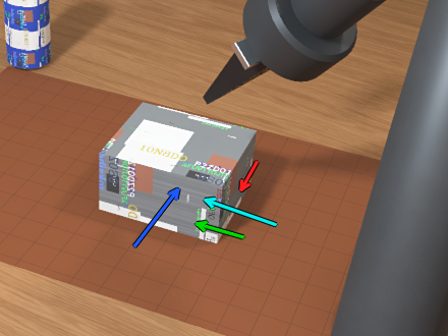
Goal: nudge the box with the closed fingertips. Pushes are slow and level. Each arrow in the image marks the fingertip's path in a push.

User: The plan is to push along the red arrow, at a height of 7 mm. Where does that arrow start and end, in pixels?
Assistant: From [256, 162] to [241, 189]

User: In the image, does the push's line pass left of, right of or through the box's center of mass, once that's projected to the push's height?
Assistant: Right of it

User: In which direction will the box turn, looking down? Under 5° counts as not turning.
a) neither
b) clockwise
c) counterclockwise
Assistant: b
